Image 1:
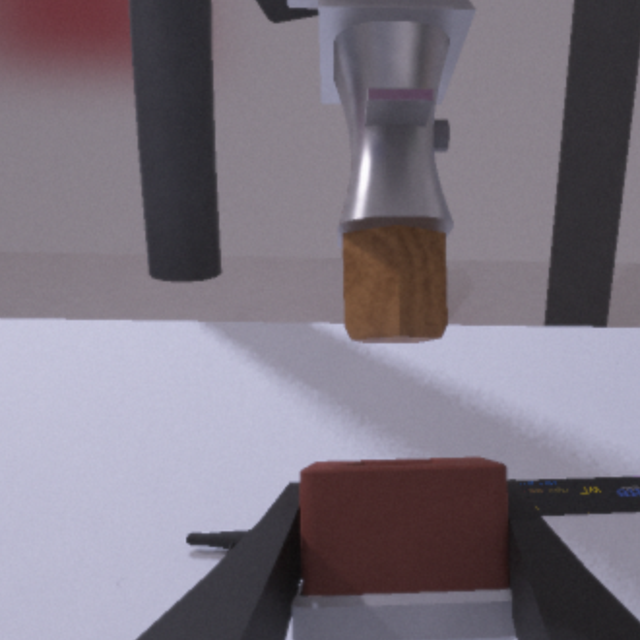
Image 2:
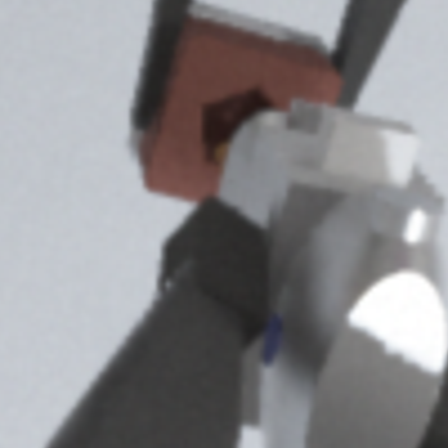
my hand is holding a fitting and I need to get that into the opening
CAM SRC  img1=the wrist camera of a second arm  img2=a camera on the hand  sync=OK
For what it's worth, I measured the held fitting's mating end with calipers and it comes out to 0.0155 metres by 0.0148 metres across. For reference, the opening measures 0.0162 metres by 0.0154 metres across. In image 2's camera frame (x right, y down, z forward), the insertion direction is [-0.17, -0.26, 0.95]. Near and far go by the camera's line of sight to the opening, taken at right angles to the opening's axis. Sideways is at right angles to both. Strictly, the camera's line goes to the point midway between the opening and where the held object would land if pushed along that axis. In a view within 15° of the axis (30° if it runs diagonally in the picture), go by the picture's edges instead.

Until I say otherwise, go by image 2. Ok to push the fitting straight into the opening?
Not yet. Twist the fitting 3.0° clockwise, as seen from its rear end. Then slide it straight in.
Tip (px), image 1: (395, 340)
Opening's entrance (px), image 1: (400, 462)
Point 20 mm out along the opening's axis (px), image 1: (397, 331)
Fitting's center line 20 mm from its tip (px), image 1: (392, 209)
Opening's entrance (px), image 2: (242, 133)
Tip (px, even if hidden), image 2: (258, 168)
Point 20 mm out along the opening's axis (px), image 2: (258, 170)
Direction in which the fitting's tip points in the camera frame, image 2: [-0.17, -0.23, 0.96]
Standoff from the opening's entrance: 18.6 mm
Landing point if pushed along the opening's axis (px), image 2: (244, 134)
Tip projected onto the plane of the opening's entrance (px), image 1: (398, 462)
